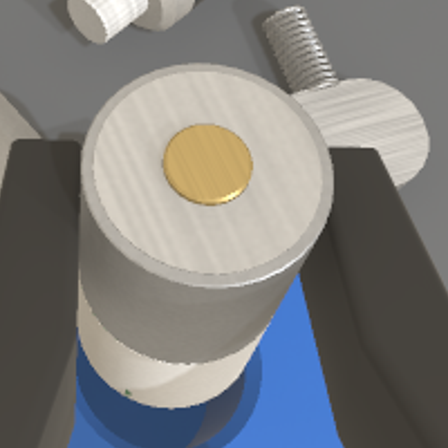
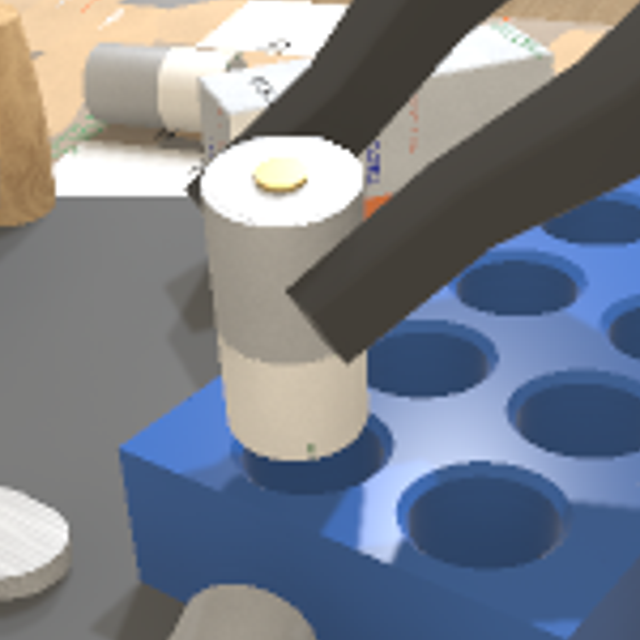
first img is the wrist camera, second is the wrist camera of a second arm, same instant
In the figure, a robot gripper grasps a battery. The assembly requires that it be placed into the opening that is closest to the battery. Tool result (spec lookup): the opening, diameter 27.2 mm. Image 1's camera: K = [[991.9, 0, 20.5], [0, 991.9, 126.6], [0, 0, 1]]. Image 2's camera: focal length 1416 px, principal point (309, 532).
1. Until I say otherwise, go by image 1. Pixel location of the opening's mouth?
(163, 358)
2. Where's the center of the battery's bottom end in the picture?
(165, 319)
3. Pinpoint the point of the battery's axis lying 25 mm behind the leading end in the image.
(182, 256)
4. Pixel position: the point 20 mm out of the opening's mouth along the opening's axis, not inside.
(195, 328)
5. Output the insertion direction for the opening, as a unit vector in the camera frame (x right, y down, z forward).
[-0.09, 0.41, 0.91]
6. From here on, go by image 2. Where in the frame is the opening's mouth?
(312, 445)
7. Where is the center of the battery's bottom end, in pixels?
(297, 413)
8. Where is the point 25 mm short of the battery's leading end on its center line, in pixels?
(290, 304)
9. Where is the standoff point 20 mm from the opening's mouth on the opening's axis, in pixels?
(306, 355)
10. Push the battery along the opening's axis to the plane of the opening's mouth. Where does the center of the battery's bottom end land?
(300, 456)
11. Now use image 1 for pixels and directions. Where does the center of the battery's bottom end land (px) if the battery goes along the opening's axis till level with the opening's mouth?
(151, 334)
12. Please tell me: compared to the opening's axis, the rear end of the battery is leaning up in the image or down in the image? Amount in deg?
4.6 degrees up
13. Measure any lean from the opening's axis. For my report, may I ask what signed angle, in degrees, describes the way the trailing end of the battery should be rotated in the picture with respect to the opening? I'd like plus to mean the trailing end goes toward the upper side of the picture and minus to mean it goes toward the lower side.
-4.6°
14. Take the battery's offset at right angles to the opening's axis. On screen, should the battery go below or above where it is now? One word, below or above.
below
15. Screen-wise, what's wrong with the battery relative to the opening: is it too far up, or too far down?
It's too far up on the screen.
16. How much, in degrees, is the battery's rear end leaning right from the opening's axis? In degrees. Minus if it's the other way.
-7.4
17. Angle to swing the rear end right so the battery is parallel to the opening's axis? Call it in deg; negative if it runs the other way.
7.4
